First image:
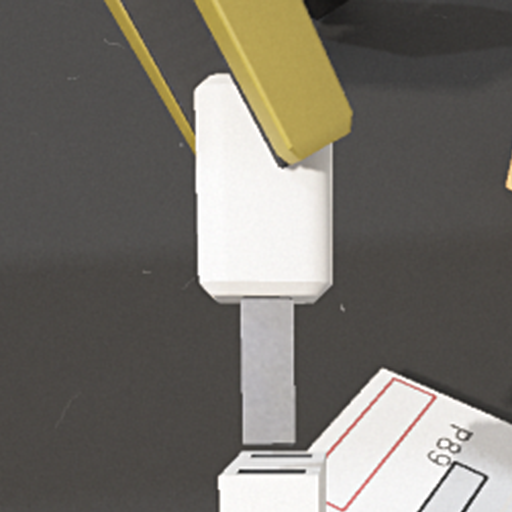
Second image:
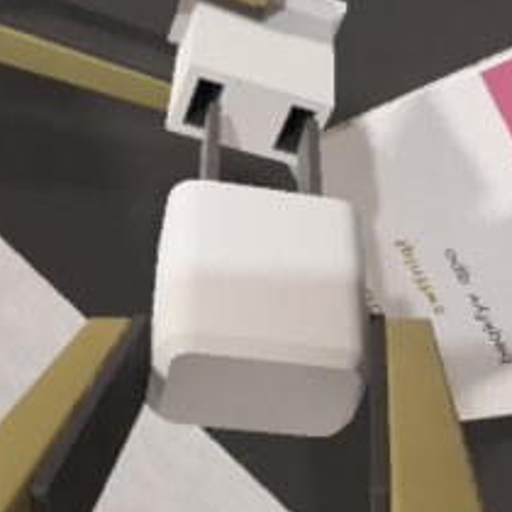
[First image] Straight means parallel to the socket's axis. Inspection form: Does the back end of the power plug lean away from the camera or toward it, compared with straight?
The back end leans 2° away from the camera.
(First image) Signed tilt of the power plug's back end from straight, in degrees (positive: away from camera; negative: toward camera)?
+2°
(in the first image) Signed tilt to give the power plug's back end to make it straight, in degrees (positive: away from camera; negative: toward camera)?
-2°
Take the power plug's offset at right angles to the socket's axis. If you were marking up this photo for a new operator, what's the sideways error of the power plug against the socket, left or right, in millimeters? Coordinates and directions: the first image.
Left, 1.1 mm
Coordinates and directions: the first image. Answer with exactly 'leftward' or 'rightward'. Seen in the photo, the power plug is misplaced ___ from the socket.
leftward
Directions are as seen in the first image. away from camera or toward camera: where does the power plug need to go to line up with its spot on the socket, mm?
toward camera, 1.3 mm
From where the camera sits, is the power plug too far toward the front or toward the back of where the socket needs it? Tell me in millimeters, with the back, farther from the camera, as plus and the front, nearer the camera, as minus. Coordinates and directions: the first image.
+1.3 mm
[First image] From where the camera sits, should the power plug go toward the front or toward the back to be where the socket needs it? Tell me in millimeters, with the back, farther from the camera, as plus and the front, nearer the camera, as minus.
-1.3 mm
